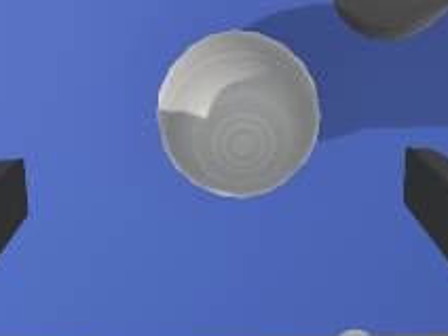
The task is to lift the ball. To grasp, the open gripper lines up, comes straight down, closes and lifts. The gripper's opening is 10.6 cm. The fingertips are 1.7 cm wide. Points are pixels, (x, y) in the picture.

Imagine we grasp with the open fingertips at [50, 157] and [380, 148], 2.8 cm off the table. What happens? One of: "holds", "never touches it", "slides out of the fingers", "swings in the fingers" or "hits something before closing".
holds
